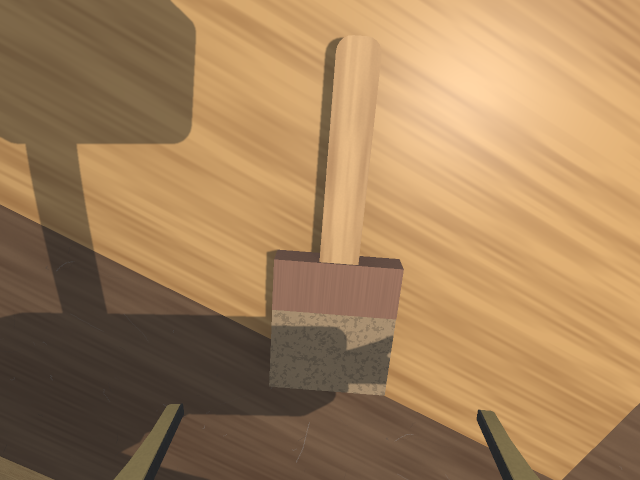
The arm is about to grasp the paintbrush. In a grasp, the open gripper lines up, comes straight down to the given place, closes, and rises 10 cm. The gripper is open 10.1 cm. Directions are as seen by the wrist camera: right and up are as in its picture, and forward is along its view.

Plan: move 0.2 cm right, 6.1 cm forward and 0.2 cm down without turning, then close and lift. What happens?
The fingers miss it, and close on air.

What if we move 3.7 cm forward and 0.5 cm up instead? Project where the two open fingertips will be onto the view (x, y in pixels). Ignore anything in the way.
[210, 363] and [445, 367]

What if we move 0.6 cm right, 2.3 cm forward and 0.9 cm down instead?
[216, 408] and [469, 414]
